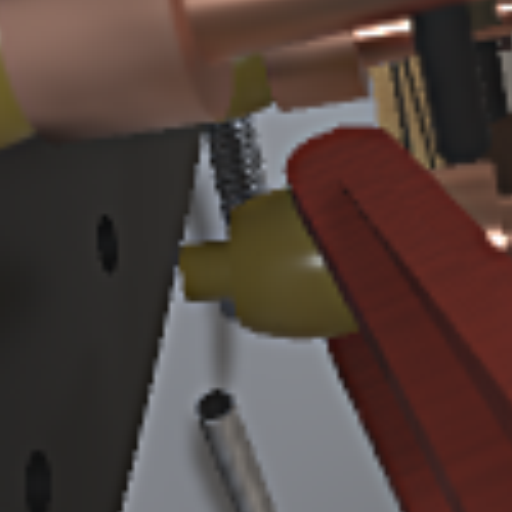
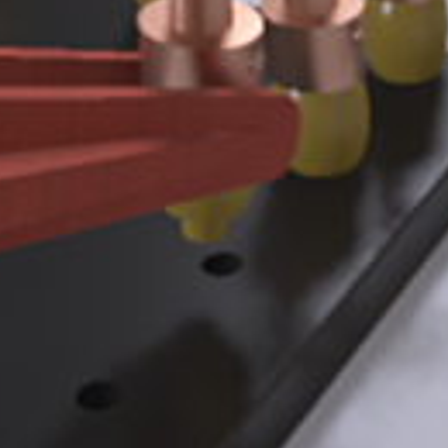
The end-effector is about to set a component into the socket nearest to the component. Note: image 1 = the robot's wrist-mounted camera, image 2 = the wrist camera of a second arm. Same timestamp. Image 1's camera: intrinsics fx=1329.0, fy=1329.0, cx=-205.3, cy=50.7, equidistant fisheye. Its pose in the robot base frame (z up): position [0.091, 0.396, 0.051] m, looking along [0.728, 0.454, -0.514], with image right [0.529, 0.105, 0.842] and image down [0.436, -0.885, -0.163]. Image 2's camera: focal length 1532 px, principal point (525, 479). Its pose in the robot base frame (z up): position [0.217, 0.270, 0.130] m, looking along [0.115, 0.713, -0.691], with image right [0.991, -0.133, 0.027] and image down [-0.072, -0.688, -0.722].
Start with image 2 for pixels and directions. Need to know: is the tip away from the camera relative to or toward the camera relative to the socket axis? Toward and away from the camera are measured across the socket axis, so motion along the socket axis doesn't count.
Toward
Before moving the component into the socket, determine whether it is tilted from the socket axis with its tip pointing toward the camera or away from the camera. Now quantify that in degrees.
0.4 degrees toward
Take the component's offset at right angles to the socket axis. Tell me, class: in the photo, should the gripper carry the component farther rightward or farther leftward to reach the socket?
It should carry it farther rightward.
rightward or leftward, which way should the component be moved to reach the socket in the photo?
rightward
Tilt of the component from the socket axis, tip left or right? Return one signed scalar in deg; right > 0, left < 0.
-5.8
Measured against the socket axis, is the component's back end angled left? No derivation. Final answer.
No
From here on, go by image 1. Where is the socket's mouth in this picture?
(107, 244)
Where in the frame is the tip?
(185, 273)
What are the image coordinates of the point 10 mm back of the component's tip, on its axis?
(295, 263)
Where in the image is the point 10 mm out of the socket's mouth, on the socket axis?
(210, 232)
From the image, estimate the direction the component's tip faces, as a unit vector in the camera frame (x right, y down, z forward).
[-0.89, 0.13, 0.43]
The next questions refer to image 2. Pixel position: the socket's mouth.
(221, 264)
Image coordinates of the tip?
(204, 231)
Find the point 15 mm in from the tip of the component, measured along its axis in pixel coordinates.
(202, 125)
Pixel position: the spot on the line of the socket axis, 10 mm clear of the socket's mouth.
(213, 199)
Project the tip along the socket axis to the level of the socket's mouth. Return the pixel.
(212, 283)
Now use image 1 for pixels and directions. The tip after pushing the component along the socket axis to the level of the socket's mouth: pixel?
(102, 282)
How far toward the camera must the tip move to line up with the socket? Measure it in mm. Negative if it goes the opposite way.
-2.5
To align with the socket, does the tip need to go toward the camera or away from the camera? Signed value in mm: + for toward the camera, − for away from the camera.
-2.5
